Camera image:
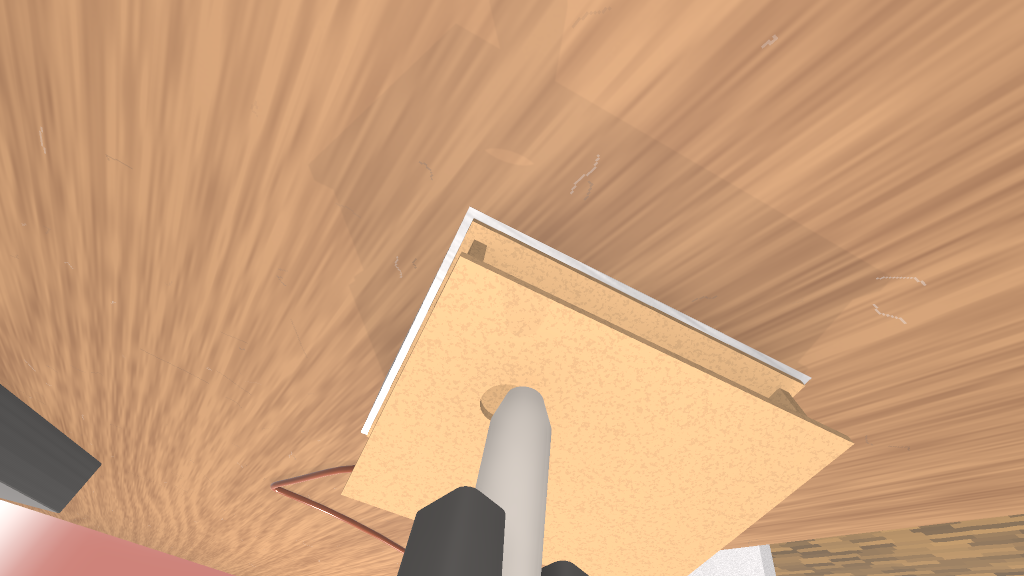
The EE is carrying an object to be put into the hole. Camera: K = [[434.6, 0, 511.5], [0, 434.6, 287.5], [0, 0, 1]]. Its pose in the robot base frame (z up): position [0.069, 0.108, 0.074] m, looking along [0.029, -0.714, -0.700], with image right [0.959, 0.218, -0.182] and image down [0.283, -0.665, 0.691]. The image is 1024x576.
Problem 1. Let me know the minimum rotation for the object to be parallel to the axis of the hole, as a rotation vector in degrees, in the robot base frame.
[-6, 4, -1]
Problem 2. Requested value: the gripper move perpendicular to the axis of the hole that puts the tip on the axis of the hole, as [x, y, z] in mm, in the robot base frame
[-1.9, -6.2, 2.2]
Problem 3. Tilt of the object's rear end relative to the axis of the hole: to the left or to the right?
Left
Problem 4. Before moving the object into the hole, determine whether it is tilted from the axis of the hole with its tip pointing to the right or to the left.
Right
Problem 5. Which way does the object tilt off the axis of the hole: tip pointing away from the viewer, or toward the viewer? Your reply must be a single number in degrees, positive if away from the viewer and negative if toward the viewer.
-5
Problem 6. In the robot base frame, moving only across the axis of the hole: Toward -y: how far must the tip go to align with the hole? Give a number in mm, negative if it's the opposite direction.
6
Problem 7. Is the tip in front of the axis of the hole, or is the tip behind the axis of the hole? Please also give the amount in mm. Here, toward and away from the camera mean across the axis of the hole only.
6 mm in front
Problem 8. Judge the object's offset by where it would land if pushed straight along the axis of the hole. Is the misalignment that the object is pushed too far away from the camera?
No
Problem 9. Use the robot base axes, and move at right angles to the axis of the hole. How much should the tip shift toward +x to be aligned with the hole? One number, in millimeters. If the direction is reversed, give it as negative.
-2
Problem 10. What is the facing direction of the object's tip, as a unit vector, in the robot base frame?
[0.00, -0.22, -0.98]
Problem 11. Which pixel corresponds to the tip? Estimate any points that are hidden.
(524, 400)
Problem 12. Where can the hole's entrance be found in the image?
(506, 405)
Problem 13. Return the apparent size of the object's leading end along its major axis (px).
38
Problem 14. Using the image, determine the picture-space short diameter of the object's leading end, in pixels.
27
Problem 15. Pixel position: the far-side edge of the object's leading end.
(524, 413)
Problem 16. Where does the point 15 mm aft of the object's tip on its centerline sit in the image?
(514, 470)
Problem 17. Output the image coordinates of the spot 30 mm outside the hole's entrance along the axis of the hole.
(497, 552)
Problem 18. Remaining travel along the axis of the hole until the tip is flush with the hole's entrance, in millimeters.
5 mm
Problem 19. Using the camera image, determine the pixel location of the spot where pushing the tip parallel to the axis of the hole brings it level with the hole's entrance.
(524, 383)
